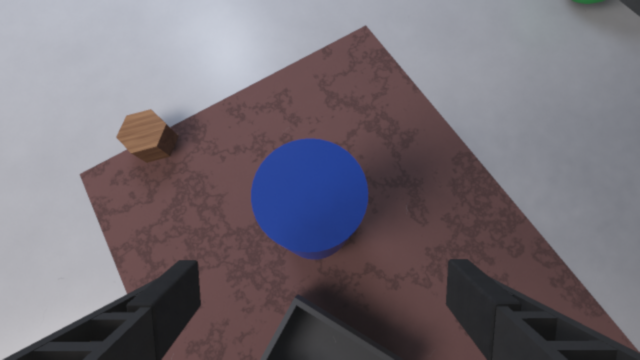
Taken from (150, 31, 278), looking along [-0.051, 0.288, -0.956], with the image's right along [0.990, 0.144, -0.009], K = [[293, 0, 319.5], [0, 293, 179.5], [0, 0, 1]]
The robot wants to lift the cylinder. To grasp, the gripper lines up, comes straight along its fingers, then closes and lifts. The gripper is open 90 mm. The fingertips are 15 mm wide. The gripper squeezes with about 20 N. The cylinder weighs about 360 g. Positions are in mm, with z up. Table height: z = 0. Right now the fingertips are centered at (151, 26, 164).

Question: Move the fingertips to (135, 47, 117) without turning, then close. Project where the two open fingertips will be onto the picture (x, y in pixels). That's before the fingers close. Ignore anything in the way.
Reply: (216, 234) and (382, 233)

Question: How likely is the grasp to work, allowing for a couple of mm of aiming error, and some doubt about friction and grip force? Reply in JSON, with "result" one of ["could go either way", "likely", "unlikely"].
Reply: {"result": "unlikely"}

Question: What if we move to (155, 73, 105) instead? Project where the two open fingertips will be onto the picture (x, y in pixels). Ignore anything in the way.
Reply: (264, 198) and (414, 197)

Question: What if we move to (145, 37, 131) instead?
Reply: (220, 254) and (405, 253)
